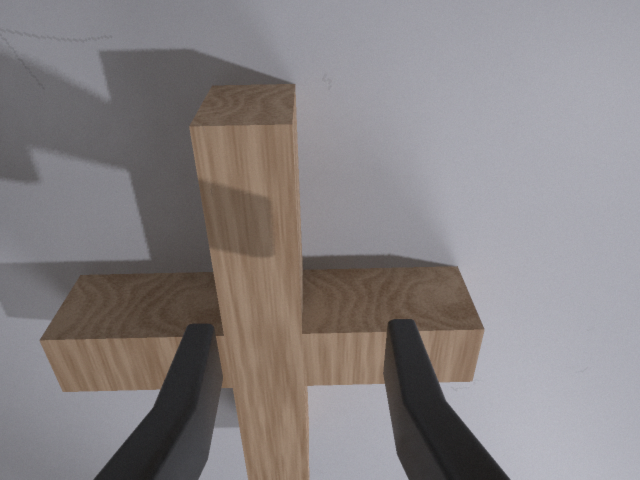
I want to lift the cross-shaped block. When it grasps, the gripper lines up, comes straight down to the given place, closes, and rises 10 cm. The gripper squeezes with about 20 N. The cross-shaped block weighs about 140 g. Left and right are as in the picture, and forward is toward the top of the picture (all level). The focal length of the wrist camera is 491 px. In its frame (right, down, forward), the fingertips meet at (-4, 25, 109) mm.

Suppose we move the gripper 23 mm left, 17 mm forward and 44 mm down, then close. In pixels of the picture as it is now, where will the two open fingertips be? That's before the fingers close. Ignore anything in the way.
(151, 195) and (284, 192)

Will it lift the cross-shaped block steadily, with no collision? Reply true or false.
false
